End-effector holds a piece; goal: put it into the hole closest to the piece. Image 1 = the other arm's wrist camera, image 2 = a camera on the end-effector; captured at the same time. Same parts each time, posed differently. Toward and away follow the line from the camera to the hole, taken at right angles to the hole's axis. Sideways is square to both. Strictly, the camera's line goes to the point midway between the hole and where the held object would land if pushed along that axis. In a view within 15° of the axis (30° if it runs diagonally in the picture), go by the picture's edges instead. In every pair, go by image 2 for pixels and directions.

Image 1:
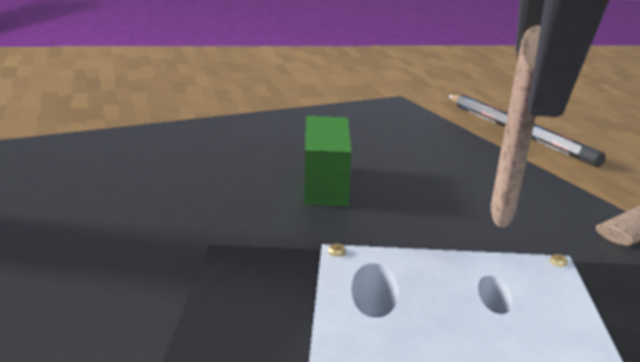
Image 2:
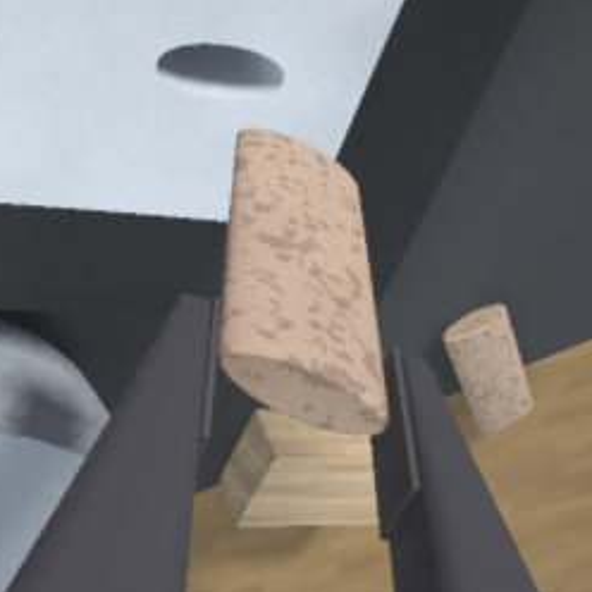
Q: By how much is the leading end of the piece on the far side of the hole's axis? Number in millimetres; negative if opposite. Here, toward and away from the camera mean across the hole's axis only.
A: +2.5
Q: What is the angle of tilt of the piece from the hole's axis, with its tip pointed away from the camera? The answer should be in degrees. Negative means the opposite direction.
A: +16
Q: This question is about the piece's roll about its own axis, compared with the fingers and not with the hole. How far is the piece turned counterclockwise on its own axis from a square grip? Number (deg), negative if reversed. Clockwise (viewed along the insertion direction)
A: -12
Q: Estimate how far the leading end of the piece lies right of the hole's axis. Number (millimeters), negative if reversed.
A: +3.3
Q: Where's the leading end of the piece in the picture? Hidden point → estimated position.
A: (298, 163)

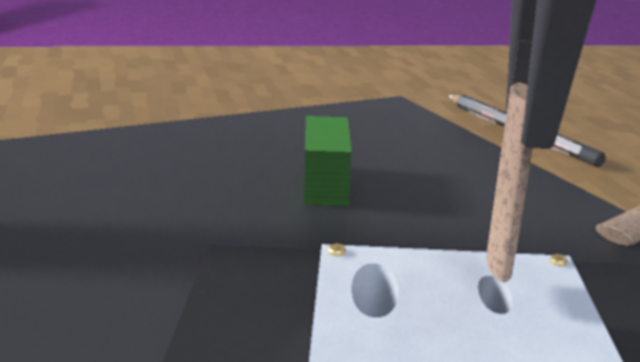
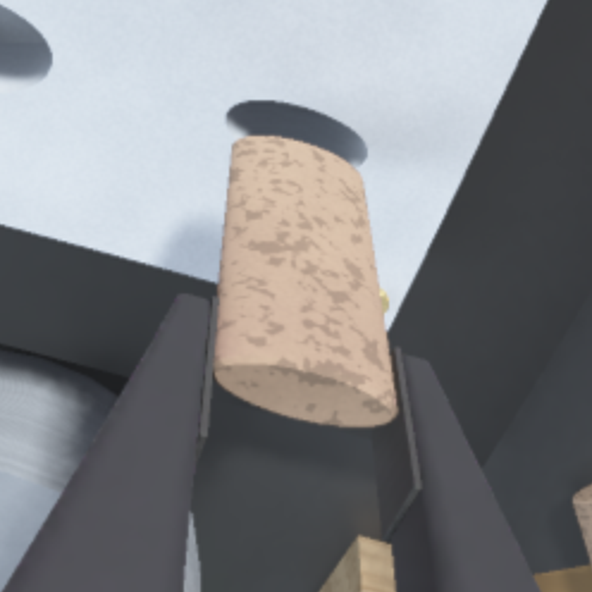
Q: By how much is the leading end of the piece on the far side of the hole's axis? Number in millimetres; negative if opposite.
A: 0.0
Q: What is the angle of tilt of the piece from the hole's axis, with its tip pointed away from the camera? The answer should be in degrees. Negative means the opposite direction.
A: 0
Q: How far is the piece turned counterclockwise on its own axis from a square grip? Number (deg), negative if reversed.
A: 0
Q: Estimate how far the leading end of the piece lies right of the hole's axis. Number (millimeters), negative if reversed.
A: 0.0
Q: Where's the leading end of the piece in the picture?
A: (298, 163)

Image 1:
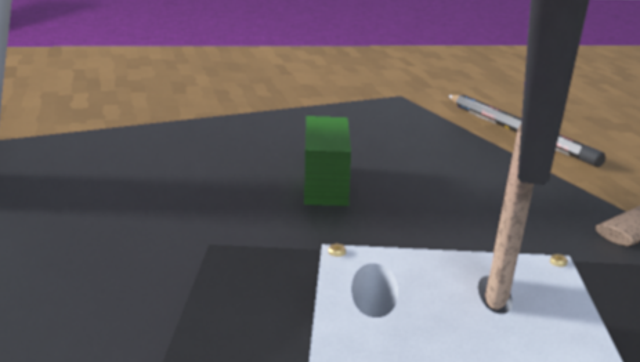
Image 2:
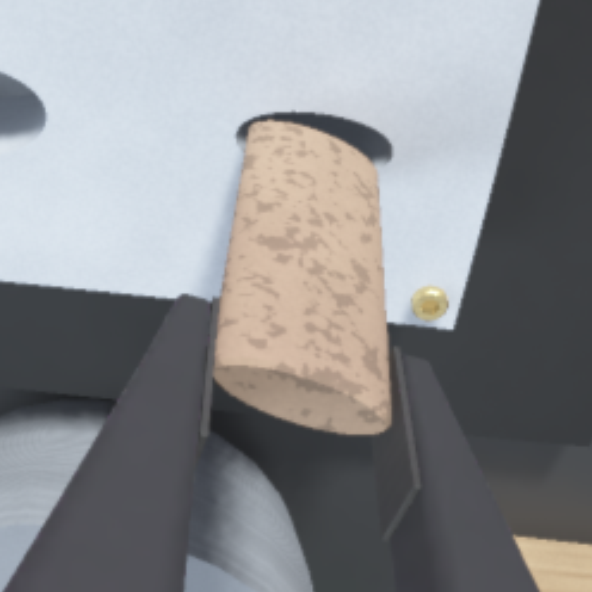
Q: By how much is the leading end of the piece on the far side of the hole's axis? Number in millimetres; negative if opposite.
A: +1.1
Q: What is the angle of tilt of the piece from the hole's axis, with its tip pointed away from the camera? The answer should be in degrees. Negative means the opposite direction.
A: -2
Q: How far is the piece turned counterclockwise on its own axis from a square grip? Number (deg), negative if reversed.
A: -4
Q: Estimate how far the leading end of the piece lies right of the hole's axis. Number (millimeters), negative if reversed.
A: -0.1
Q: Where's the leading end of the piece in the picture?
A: (314, 151)

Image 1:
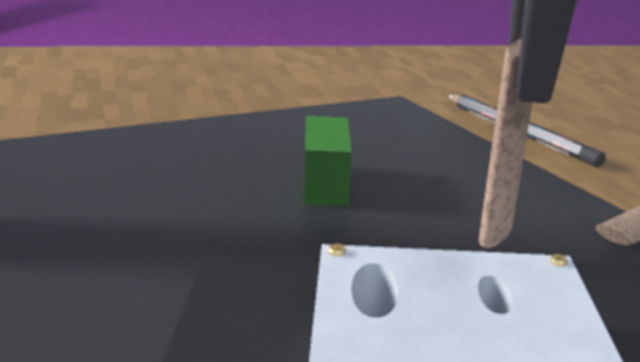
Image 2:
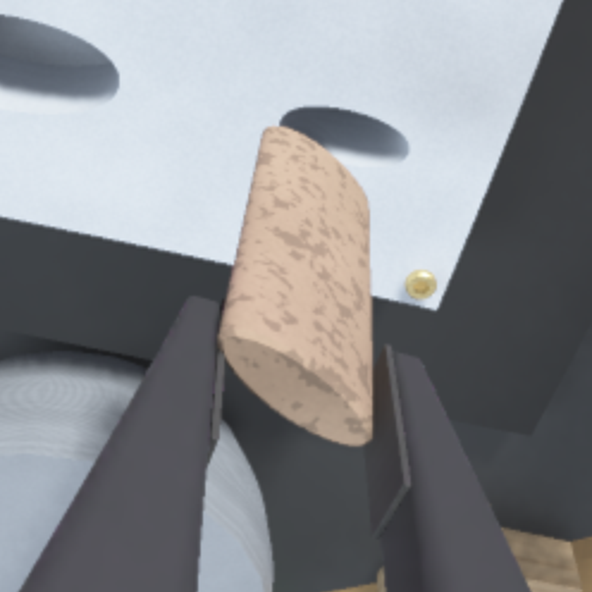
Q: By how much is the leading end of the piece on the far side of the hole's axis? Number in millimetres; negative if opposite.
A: -6.7
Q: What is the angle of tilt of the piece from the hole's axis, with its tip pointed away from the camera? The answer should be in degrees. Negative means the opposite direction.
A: +2
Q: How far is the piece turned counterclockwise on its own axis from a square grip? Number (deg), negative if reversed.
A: -23
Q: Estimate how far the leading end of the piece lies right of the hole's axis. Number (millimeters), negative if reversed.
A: -5.4
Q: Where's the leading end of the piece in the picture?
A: (316, 170)

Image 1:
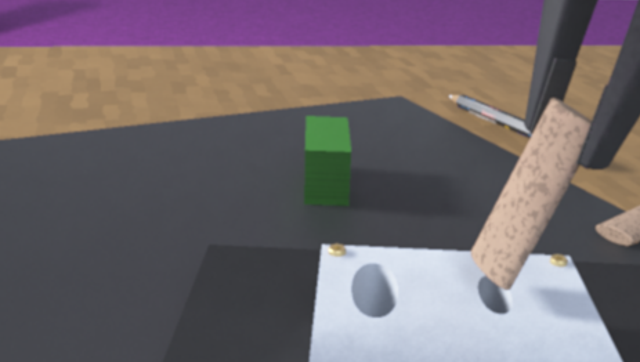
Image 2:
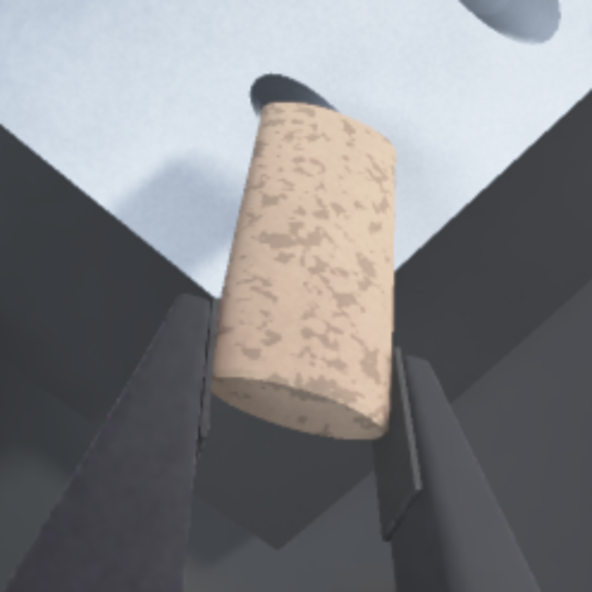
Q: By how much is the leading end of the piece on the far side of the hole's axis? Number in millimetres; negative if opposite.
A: -1.3
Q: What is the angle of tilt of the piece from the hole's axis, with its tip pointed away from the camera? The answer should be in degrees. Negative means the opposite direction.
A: -8
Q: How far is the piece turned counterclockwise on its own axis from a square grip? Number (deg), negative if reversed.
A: 0
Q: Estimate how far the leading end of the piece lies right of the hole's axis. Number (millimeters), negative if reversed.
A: +2.7
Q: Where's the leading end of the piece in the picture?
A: (329, 130)
